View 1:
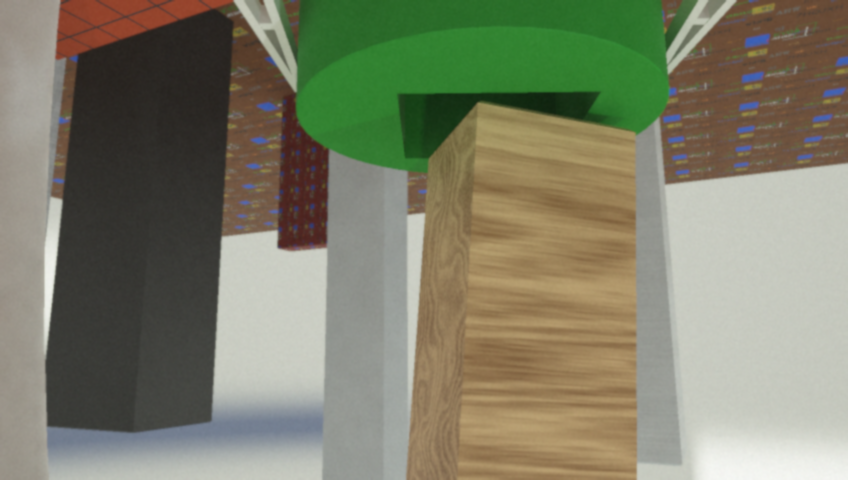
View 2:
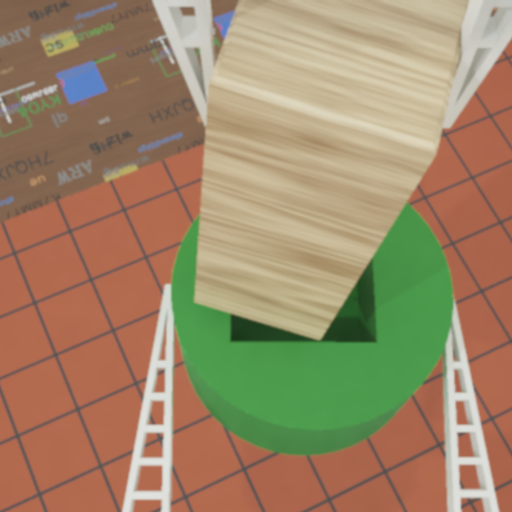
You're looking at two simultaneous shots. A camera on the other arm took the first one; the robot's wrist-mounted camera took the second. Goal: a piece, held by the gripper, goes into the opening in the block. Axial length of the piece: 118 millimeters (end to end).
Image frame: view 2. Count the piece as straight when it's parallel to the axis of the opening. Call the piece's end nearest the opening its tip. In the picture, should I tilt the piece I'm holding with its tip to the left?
No
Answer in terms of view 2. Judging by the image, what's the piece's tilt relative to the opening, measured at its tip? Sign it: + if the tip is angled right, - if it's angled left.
-5°
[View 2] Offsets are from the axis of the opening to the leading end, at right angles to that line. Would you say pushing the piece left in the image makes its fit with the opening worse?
Yes
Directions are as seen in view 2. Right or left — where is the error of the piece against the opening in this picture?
Left
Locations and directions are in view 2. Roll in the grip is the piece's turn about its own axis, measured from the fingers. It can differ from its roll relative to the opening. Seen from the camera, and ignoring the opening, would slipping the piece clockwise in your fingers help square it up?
No
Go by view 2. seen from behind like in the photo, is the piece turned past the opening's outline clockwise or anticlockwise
clockwise
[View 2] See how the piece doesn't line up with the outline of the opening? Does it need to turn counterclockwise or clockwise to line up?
counterclockwise
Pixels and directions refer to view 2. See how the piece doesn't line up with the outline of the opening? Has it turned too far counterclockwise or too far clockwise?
clockwise
